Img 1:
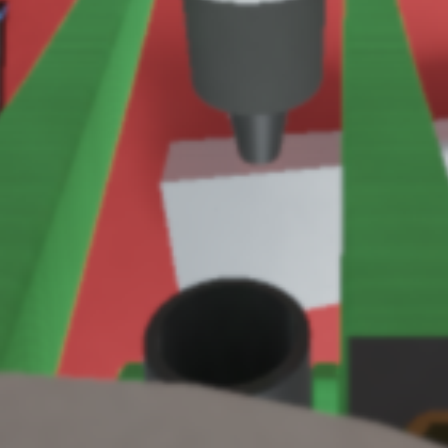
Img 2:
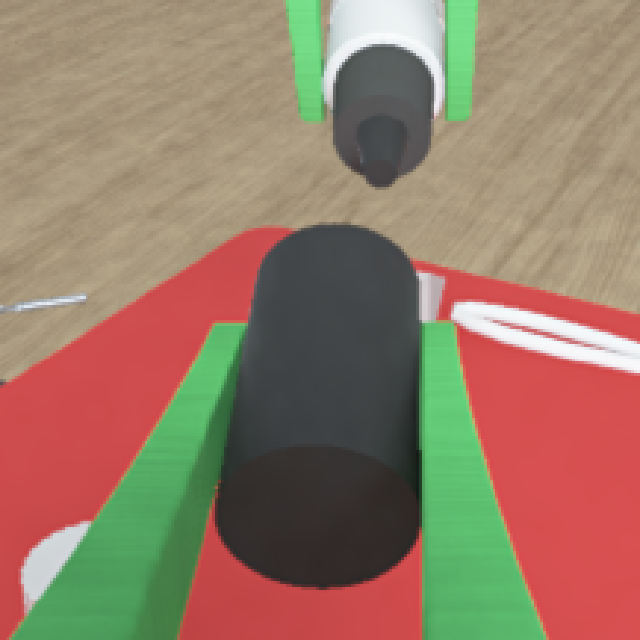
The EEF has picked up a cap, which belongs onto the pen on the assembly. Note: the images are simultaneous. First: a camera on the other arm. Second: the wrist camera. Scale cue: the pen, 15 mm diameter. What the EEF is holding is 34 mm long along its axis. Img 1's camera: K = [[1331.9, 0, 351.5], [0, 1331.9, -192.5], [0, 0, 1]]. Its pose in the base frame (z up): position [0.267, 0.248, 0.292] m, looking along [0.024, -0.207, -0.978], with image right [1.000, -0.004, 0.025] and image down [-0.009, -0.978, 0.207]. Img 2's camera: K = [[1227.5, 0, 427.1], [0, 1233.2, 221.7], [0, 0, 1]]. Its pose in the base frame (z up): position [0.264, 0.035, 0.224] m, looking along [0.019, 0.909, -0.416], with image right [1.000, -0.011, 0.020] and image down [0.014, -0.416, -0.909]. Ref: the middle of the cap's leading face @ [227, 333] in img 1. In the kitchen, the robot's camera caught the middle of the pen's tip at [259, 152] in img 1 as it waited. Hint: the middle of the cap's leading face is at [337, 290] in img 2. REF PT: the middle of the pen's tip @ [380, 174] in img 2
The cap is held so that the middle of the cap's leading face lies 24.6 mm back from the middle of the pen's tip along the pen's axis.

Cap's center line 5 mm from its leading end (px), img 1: [228, 367]
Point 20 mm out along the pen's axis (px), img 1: [264, 302]
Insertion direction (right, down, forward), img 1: [0.00, -0.93, -0.37]
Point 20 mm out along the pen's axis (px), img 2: [376, 264]
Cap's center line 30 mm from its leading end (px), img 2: [321, 484]
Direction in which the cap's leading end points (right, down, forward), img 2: [-0.01, -0.56, 0.83]
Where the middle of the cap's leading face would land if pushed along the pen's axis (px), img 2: [347, 175]
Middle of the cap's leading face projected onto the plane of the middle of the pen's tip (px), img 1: [219, 151]

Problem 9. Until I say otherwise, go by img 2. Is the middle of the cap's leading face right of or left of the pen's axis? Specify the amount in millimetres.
Left, 4.3 mm

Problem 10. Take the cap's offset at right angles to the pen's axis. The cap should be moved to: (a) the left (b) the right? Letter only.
b

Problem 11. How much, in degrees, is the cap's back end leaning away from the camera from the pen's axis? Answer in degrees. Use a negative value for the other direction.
0

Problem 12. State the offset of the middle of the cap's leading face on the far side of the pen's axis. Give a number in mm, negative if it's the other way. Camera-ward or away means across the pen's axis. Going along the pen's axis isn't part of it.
+0.5
